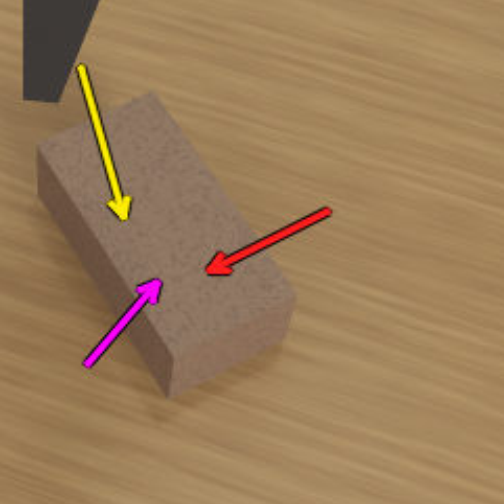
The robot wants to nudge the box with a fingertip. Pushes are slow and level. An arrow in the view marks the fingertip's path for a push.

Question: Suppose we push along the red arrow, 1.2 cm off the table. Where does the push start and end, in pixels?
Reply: From (327, 211) to (210, 270)

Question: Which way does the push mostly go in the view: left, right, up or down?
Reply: left

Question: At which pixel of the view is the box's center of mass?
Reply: (160, 241)

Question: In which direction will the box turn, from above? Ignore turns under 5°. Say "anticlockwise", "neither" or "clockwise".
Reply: clockwise
